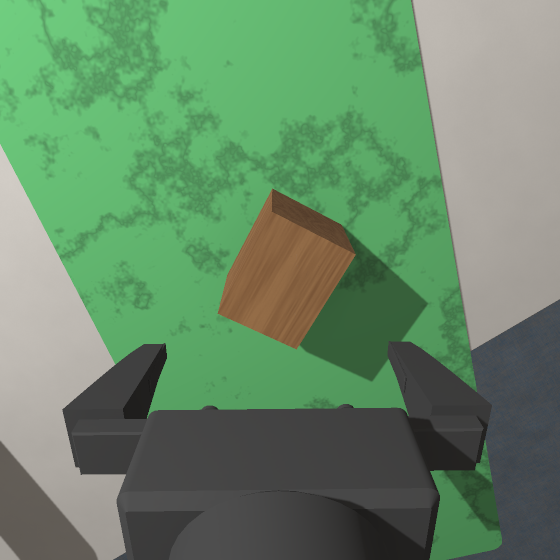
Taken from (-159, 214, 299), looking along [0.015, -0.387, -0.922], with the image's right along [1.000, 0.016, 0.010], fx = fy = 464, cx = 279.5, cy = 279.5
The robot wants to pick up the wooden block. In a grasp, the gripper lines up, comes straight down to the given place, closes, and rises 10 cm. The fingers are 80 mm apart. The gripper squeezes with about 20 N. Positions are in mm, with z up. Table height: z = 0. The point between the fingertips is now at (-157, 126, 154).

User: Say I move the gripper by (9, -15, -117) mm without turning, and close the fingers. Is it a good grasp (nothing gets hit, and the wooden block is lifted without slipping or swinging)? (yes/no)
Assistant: yes

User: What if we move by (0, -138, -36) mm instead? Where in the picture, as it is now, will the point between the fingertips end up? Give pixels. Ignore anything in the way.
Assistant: (273, 532)

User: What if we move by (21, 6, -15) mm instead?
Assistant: (332, 315)
